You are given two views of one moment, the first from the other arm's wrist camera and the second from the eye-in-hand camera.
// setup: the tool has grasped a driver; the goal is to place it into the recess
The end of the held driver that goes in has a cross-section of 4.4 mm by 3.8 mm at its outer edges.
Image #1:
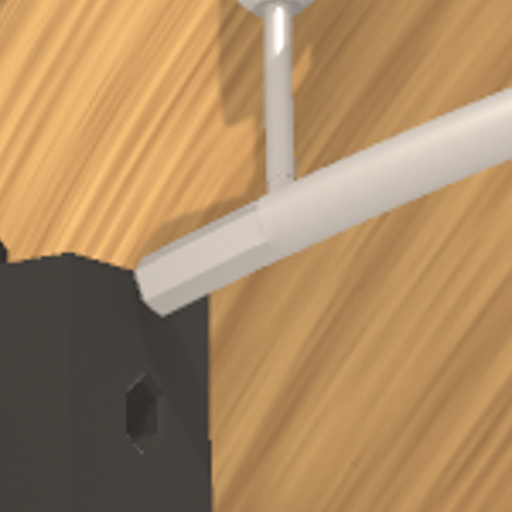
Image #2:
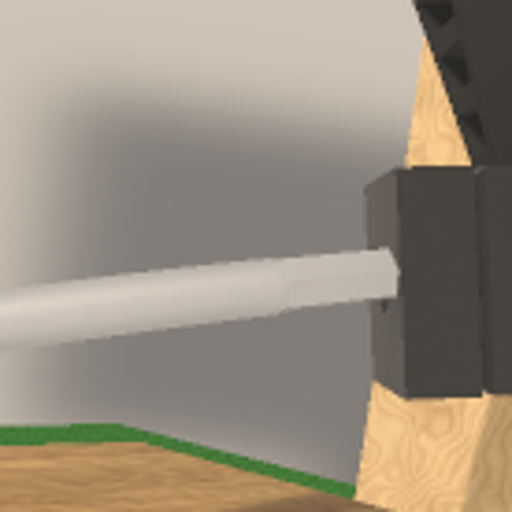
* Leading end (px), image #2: [388, 274]
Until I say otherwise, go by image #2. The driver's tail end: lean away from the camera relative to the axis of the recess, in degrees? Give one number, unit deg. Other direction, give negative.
-19
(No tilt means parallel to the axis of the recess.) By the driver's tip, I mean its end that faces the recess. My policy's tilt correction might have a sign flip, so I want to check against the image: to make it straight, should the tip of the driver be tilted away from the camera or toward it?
The tip should be tilted toward the camera.
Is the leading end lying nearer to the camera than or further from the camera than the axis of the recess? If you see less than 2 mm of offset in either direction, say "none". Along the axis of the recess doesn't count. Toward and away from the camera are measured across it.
Nearer
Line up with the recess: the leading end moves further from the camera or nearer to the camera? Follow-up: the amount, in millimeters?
8.5 mm further
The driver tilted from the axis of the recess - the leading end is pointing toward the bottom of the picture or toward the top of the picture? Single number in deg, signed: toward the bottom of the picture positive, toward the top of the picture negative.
-3
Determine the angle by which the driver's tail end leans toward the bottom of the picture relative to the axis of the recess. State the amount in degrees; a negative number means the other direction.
3
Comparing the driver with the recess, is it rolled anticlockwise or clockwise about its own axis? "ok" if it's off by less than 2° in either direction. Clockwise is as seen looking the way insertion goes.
Anticlockwise
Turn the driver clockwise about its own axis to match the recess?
Yes
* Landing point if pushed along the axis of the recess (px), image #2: [398, 273]
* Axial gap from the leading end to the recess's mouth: 0.7 mm
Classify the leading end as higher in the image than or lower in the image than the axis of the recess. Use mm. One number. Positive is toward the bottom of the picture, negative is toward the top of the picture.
-0.8
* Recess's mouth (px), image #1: [146, 414]
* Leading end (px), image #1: [149, 288]
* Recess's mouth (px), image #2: [383, 283]
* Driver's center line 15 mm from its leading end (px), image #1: [338, 197]
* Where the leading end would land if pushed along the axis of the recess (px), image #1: [140, 290]
